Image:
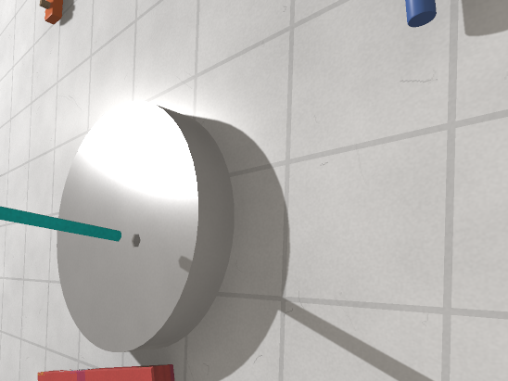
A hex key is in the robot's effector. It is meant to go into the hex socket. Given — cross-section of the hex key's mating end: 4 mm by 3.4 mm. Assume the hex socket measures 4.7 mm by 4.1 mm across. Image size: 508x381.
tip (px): (118, 236)
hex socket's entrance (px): (135, 240)
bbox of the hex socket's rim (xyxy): [132, 234, 139, 246]
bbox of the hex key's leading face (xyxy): [115, 230, 121, 241]
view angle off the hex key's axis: 58°
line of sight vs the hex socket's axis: 54°
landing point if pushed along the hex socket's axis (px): (150, 239)
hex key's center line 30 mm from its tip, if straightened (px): (29, 226)
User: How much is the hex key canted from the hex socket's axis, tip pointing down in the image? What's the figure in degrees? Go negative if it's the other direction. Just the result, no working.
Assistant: +4
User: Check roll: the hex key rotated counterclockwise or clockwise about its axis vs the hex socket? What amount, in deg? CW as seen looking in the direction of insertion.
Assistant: Unclear from this view: probably between 43° clockwise and 7° clockwise. I'd look again from closer, or from another side.
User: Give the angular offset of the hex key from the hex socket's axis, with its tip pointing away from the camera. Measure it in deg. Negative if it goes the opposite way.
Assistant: -1
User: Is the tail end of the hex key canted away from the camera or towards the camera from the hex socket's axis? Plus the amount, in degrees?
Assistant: away, 1°
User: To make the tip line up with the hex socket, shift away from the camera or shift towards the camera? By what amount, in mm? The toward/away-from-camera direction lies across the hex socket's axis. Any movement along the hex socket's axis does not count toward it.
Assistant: away, 8 mm
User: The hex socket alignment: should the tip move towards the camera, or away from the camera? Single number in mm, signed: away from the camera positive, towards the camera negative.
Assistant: +8
